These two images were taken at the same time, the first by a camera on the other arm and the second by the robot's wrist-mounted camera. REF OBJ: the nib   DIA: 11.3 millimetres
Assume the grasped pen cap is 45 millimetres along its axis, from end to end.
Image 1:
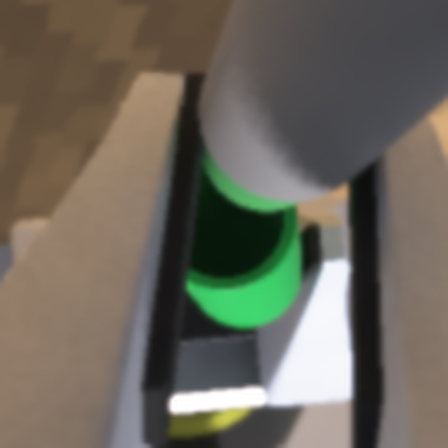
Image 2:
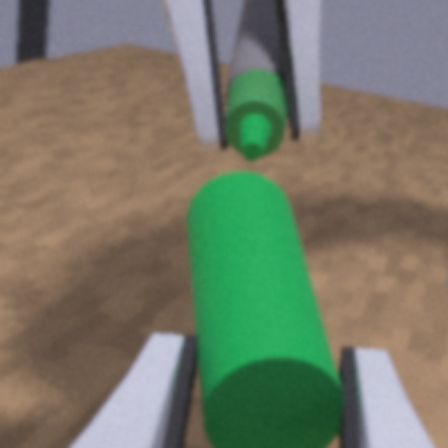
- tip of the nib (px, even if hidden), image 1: (254, 162)
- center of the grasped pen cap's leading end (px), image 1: (223, 218)
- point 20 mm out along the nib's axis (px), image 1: (232, 195)
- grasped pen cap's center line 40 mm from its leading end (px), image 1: (243, 266)
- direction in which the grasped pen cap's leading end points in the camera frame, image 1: [-0.04, -0.18, -0.98]
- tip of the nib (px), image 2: (252, 152)
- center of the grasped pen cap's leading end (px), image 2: (238, 220)
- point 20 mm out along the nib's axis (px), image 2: (244, 212)
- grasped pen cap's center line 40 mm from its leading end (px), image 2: (269, 390)
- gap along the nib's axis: 25.2 mm
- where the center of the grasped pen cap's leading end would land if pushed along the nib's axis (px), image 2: (249, 142)
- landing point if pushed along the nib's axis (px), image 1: (250, 182)

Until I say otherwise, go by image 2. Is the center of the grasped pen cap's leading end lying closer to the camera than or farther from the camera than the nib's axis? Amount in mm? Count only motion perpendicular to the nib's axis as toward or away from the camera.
closer, 1.6 mm

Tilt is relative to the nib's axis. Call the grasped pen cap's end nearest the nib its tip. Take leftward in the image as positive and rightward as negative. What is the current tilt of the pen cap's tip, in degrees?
8°

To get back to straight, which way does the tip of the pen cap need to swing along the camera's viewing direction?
Toward the camera

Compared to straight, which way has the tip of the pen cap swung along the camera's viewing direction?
Away from the camera
